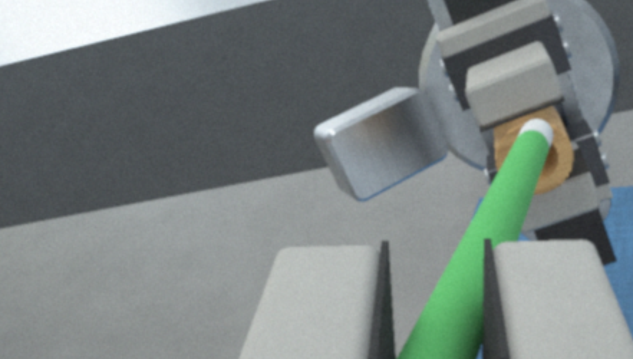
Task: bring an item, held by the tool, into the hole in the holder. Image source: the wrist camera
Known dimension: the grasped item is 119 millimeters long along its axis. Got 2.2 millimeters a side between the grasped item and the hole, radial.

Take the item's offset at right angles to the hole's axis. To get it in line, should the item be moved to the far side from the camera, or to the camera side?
To the far side from the camera, 8.5 mm.
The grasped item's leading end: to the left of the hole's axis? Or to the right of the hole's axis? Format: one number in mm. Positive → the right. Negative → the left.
2.2
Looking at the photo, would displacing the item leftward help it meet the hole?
Yes
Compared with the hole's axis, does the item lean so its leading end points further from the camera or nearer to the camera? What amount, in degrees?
Further, 5°
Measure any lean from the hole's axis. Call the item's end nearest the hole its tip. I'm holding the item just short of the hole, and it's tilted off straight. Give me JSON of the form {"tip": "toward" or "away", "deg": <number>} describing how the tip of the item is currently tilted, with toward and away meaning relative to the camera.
{"tip": "away", "deg": 5}
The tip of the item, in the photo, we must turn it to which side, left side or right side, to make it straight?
left
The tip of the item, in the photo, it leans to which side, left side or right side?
right
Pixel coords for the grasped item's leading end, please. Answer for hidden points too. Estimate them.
(537, 133)
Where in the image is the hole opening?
(534, 159)
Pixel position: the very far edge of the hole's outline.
(540, 180)
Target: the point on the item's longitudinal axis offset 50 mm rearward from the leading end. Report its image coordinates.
(506, 204)
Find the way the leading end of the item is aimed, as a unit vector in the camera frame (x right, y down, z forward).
[0.23, -0.33, 0.92]
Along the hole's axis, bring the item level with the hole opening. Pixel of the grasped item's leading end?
(535, 125)
